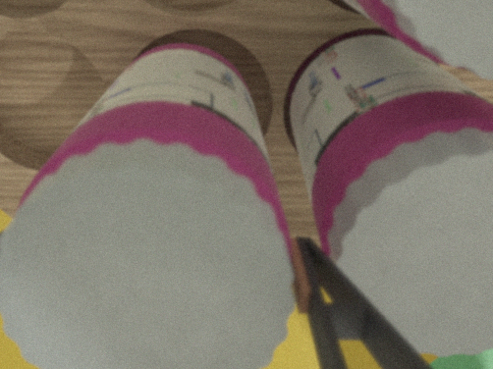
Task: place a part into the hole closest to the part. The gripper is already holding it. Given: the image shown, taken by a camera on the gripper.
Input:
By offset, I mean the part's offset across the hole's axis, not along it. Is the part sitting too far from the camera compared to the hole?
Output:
Yes
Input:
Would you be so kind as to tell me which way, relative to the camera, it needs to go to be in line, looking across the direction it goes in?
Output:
Toward the camera
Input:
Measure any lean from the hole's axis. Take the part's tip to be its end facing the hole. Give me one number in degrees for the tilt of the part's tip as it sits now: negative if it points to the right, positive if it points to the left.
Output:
+2°
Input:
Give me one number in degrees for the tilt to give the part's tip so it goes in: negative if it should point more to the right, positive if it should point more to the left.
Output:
-2°
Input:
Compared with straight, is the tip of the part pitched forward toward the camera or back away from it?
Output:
The tip is pitched back away from the camera.
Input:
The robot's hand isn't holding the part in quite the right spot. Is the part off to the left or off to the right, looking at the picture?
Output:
It's off to the left.
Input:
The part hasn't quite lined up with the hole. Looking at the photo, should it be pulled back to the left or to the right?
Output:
It should be pulled back to the right.
